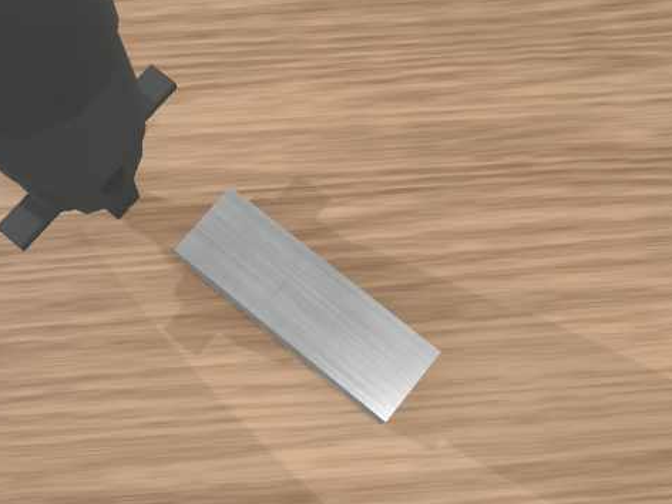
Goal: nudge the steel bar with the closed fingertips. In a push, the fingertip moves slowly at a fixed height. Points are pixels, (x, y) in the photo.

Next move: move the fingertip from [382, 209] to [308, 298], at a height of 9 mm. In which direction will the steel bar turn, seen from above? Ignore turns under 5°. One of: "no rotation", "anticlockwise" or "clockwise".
no rotation
